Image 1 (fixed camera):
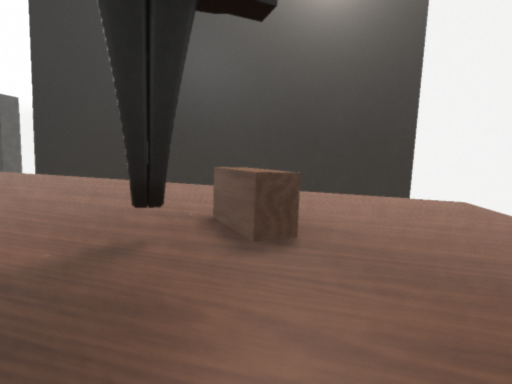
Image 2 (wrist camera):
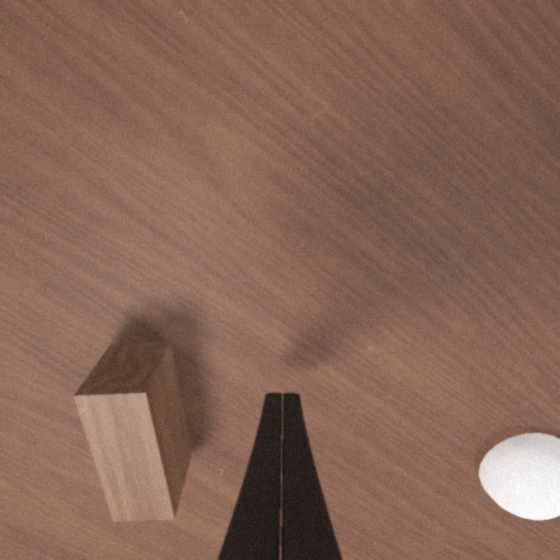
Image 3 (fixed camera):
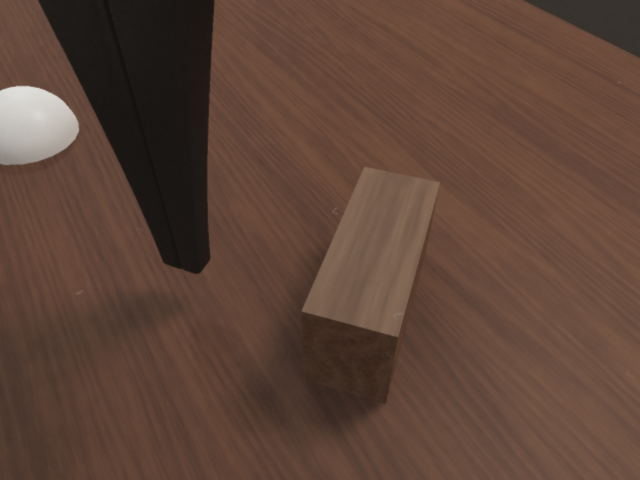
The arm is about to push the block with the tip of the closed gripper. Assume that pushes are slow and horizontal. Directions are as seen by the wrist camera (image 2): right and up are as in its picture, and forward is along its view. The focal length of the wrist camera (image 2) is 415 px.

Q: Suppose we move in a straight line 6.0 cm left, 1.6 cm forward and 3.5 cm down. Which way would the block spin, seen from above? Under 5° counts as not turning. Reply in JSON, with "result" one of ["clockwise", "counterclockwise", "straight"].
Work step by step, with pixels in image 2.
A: The push goes from (282, 398) to (139, 470).
In image 2, it goes mostly left.
The center of mass is at (142, 429).
The push's line passes below the center of mass.
Pushing left, below the center of mass, turns it clockwise.
Answer: {"result": "clockwise"}

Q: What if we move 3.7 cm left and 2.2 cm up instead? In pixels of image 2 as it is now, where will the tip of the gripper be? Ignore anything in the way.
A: (185, 341)

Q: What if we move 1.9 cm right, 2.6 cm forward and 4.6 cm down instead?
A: (325, 485)

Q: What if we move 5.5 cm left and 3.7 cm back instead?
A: (95, 435)

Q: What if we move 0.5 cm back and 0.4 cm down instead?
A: (282, 413)
